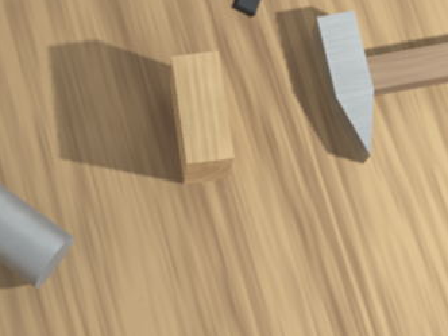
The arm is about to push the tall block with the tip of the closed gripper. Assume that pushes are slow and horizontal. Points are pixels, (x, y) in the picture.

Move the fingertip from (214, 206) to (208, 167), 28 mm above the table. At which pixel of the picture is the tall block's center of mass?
(200, 119)

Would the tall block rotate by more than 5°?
No.
